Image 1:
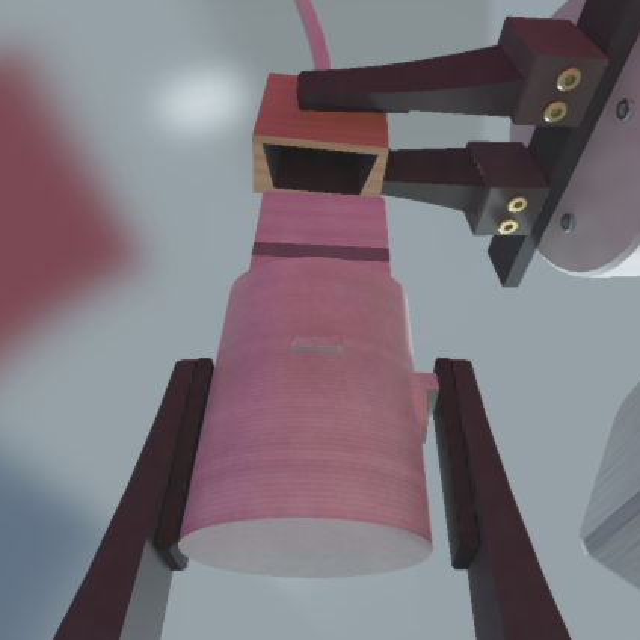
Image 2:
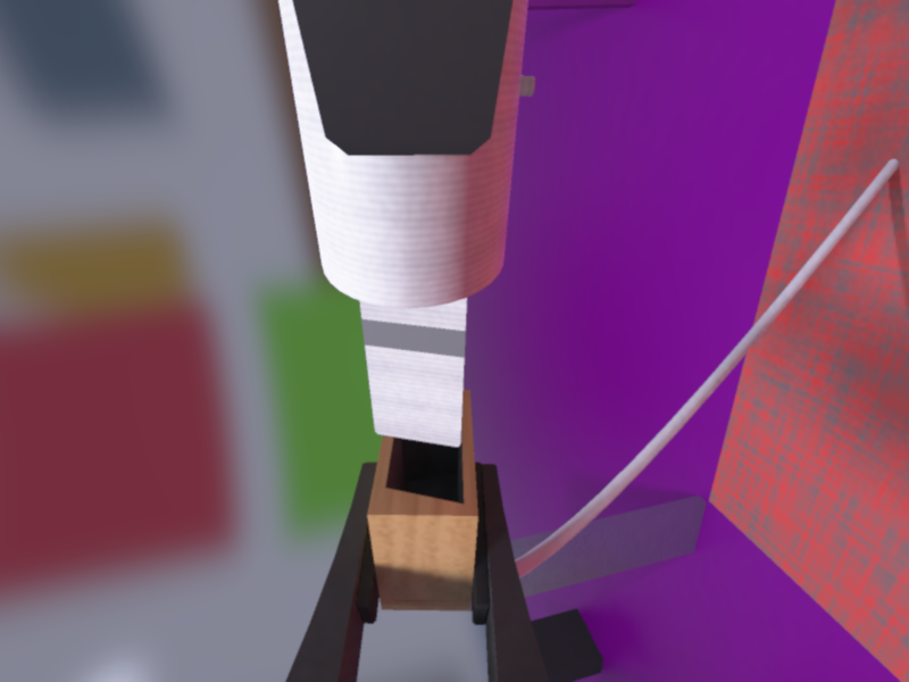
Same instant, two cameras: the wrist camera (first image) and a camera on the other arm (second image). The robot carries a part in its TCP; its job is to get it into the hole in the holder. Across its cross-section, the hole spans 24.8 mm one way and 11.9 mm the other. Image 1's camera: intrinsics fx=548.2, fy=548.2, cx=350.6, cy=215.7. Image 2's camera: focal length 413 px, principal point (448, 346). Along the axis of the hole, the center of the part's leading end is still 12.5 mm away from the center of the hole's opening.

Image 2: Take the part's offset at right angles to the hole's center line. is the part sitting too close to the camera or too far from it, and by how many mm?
too close to the camera, 2 mm
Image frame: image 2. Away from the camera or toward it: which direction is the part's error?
Toward the camera.
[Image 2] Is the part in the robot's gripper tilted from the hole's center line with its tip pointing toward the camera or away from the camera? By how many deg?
away, 1 deg
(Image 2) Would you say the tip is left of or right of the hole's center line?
left
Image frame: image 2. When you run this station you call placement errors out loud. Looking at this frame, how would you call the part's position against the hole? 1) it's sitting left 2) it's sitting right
1
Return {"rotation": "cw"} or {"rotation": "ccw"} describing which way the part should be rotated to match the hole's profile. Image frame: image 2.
{"rotation": "cw"}
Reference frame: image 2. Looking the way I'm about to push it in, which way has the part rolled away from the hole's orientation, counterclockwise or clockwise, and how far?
Counterclockwise, 2°.
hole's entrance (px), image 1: (318, 171)
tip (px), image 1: (323, 213)
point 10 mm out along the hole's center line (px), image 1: (315, 201)
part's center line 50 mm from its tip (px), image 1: (311, 459)
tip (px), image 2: (419, 390)
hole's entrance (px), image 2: (427, 441)
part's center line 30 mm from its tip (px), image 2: (413, 182)
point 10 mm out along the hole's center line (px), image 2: (426, 396)
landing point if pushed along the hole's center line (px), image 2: (421, 449)
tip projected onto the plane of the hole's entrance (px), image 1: (326, 175)
